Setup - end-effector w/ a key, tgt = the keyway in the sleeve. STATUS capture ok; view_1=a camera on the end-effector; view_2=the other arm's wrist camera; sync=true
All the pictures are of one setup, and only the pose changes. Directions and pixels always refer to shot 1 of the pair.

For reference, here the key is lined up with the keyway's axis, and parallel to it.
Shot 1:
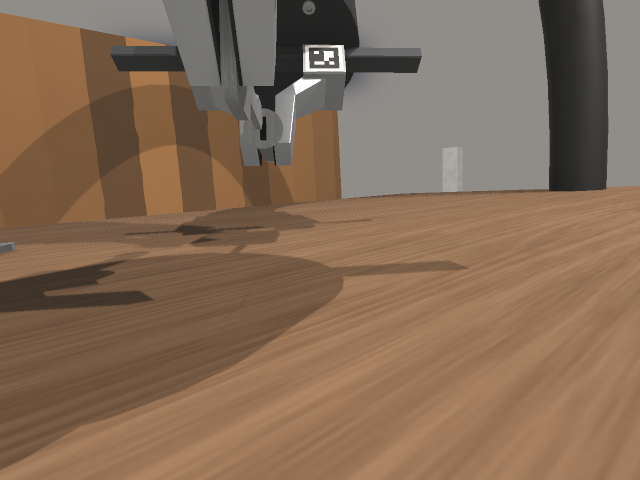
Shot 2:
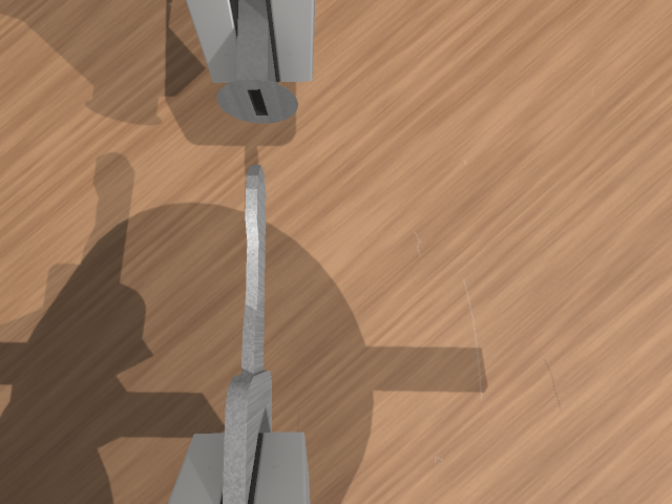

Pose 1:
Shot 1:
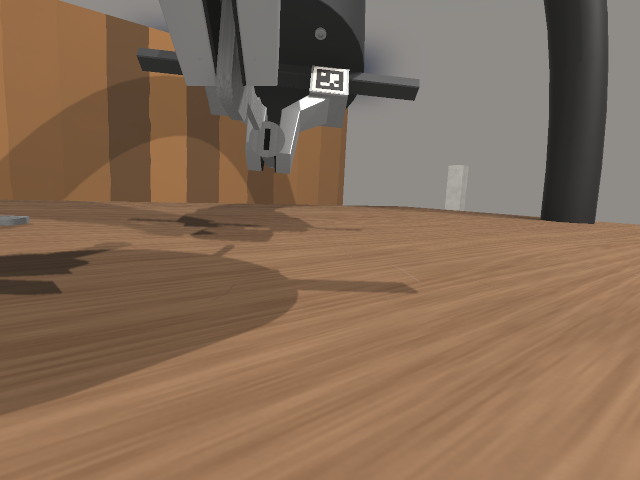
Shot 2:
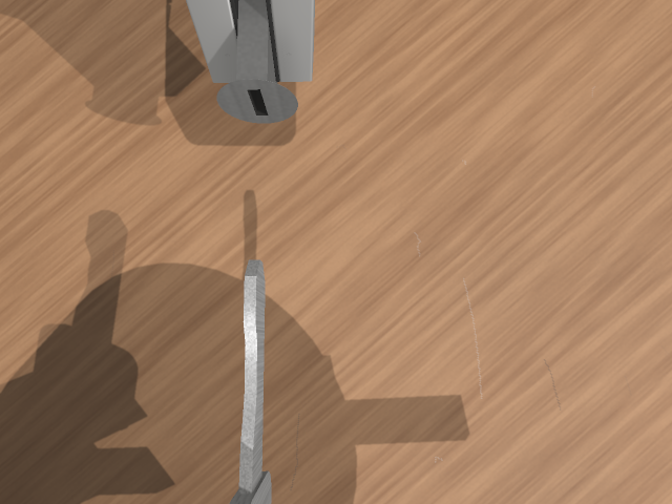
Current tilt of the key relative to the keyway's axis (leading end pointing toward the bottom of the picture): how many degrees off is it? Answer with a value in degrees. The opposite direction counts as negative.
0

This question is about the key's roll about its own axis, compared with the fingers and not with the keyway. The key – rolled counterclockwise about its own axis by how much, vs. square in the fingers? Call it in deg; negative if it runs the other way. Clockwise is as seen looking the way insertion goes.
-6

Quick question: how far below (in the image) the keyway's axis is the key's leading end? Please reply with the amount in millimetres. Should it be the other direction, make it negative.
0.2

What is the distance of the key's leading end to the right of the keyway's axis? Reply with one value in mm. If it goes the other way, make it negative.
0.1

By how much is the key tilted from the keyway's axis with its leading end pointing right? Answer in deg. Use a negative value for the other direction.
0

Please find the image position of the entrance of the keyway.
[267, 139]

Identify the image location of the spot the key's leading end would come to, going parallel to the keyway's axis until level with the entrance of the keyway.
[267, 139]

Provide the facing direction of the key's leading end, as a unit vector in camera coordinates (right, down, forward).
[-0.05, -0.04, 1.00]

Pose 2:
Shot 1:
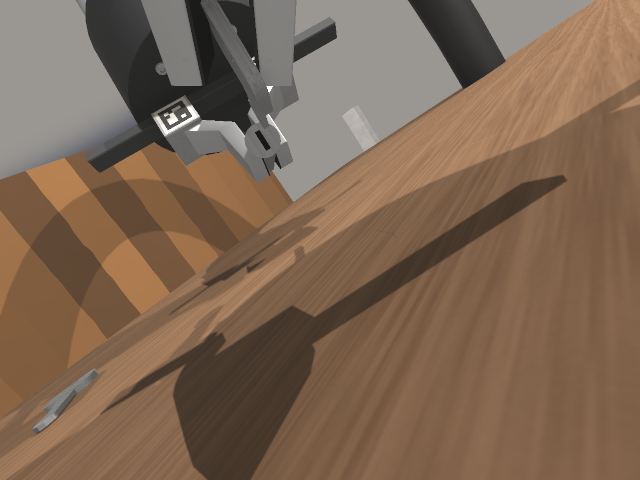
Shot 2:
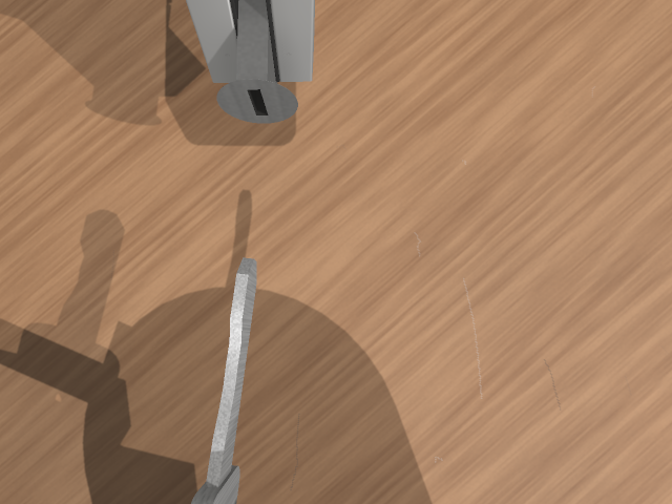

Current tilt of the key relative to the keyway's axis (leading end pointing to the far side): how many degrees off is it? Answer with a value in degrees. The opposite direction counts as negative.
4

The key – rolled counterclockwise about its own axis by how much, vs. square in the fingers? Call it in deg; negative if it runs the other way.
30

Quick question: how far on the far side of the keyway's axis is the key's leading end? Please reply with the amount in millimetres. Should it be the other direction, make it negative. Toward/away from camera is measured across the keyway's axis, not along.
-1.3

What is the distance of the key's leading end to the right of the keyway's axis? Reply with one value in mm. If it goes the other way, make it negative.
-0.4

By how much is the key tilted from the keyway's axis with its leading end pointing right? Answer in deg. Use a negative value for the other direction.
6

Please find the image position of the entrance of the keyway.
[262, 140]

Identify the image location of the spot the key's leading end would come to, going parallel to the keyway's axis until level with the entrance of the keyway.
[261, 143]

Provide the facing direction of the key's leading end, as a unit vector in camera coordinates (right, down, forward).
[-0.05, -0.05, 1.00]

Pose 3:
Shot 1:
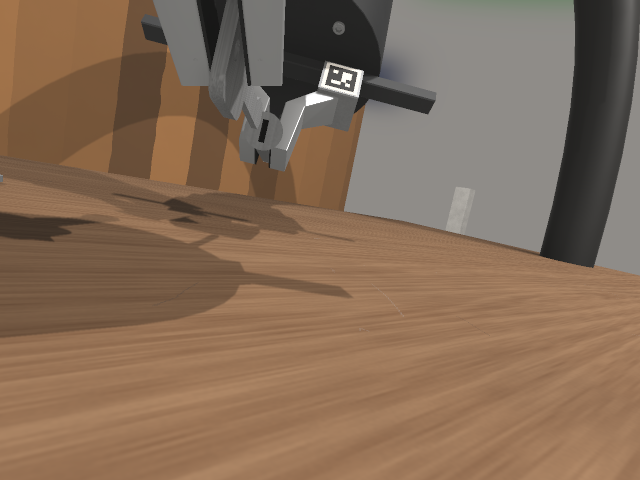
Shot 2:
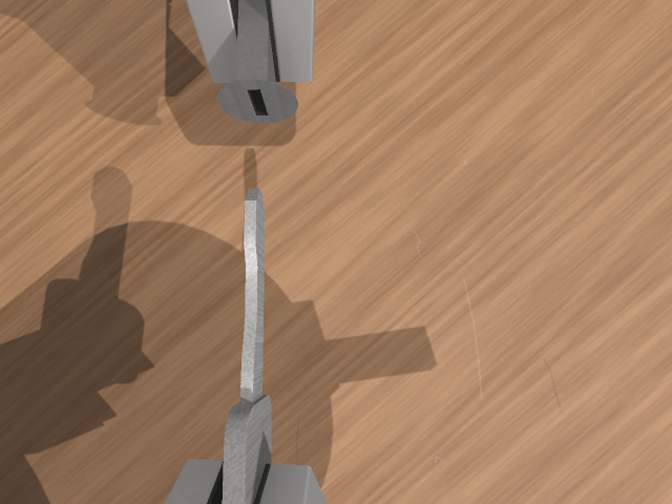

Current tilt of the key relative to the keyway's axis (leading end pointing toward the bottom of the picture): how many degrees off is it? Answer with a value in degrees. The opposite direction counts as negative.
0

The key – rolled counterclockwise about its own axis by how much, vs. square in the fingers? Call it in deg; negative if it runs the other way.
-14

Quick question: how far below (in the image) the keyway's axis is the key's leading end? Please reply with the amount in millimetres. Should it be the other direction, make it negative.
0.0

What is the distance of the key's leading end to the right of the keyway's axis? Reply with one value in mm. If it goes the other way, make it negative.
-0.2

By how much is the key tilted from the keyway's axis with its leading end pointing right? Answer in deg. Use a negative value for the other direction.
0

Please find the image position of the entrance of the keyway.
[263, 130]

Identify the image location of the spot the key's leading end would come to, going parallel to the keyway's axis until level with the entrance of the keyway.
[263, 131]

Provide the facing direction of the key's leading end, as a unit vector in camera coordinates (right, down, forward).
[-0.05, -0.05, 1.00]

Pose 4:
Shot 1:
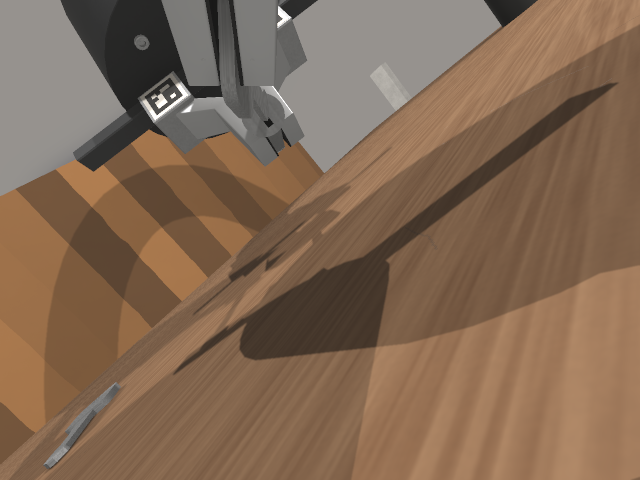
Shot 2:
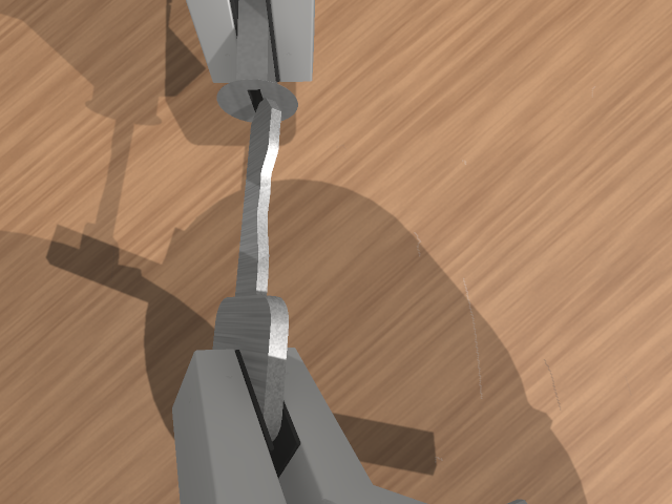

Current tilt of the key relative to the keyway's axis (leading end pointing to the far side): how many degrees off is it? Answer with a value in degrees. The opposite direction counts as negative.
2

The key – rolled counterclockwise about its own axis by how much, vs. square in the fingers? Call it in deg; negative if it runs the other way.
0

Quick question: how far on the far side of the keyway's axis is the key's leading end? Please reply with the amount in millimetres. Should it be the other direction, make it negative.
1.2

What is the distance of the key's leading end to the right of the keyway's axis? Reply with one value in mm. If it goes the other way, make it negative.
1.4

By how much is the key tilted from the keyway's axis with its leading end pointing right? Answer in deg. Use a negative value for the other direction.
3

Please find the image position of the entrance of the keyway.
[263, 115]

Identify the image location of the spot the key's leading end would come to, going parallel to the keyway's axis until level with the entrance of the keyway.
[266, 110]

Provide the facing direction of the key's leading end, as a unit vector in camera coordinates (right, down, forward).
[-0.01, -0.11, 0.99]

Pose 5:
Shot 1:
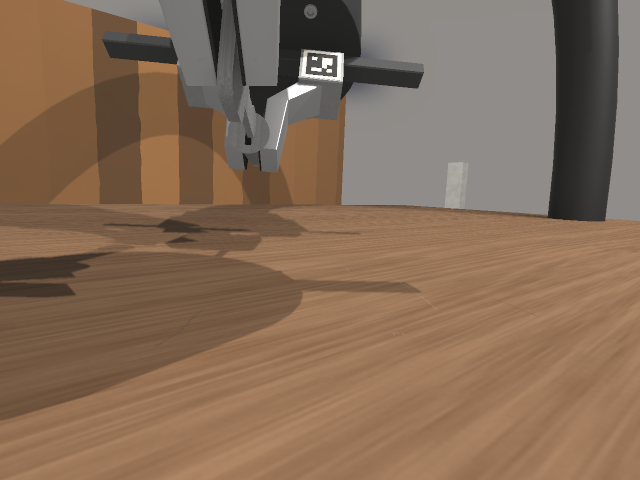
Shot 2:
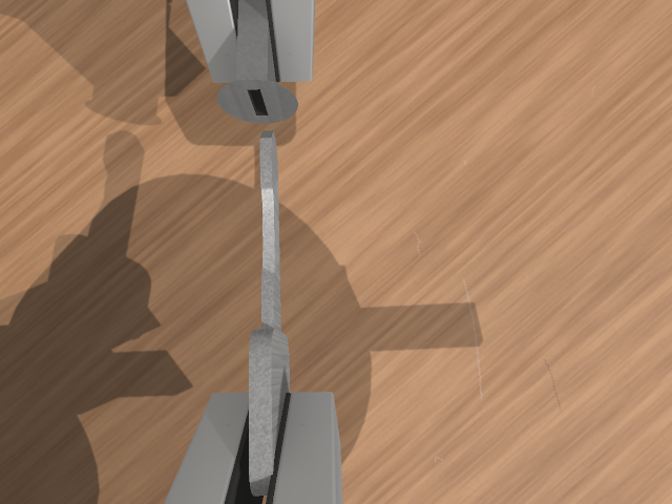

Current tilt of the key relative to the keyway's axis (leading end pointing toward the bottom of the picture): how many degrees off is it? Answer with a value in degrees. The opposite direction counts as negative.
4

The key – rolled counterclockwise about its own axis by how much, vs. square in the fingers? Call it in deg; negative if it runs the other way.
-6

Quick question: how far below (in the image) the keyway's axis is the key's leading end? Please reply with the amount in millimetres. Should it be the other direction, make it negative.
0.0

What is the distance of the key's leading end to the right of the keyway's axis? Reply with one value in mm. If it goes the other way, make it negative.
2.0

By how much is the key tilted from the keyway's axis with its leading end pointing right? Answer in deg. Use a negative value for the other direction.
-2

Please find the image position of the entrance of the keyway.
[248, 132]

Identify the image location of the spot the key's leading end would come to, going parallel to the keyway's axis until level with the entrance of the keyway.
[254, 132]

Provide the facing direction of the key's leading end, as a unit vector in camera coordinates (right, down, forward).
[-0.09, 0.01, 1.00]
